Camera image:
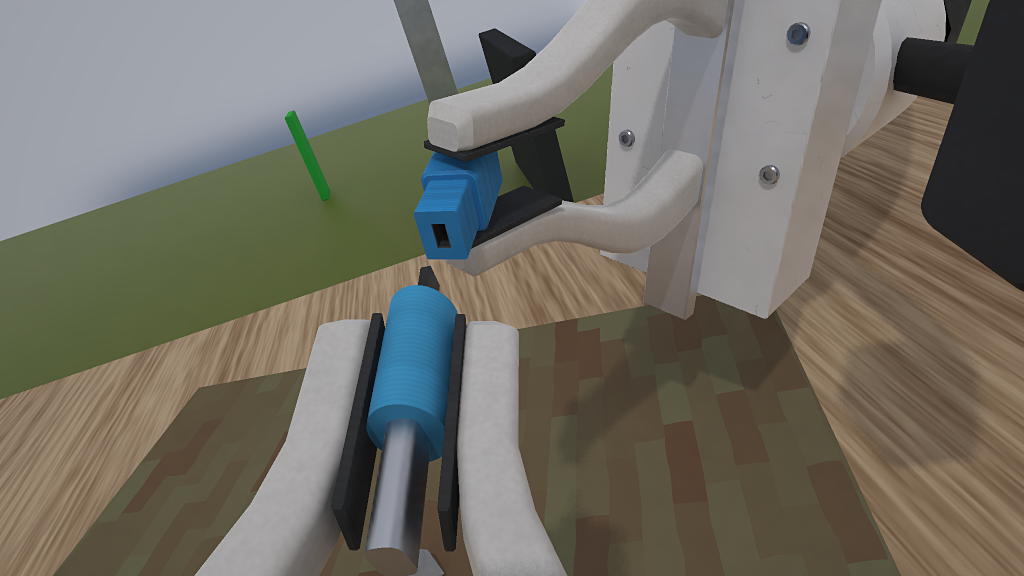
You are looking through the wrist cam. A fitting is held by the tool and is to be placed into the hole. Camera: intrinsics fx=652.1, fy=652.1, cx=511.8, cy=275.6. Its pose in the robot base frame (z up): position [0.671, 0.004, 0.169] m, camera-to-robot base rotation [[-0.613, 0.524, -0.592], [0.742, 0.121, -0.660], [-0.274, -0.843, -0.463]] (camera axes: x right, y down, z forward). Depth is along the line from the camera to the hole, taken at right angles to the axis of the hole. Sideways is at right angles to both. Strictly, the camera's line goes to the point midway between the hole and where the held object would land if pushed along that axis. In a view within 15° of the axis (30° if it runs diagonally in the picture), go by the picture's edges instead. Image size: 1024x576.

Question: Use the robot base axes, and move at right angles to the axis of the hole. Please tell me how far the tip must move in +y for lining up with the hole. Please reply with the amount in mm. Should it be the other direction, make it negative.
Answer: -2

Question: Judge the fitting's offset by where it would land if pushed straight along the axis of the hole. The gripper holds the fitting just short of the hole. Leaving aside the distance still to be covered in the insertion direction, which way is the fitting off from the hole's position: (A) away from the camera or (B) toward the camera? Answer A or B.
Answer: B

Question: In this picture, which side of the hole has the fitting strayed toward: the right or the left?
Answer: It has strayed toward the right.

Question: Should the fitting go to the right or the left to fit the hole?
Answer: It should go to the left.

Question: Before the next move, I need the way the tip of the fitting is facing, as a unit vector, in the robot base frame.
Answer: [-0.79, -0.57, 0.23]

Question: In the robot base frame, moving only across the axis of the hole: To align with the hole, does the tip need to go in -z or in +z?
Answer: -z

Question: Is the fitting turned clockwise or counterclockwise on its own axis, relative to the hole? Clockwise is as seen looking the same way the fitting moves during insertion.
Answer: Counterclockwise

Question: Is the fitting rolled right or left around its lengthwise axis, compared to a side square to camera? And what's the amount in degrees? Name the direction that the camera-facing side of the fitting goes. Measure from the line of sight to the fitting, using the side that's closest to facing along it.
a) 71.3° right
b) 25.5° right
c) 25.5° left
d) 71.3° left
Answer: c

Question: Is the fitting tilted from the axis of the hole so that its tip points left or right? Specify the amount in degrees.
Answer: Left, 9.4°

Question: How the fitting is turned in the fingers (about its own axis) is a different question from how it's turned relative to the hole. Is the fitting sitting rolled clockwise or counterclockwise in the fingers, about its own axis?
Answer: Counterclockwise

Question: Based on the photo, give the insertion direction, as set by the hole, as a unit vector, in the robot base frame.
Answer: [-0.88, -0.44, 0.16]
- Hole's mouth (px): (441, 236)
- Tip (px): (430, 276)
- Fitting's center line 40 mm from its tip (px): (393, 544)
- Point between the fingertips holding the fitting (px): (422, 338)
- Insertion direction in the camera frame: [0.17, -0.65, 0.74]
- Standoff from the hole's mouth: 13 mm
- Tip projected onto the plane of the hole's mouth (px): (450, 224)
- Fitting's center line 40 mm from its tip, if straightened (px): (326, 535)
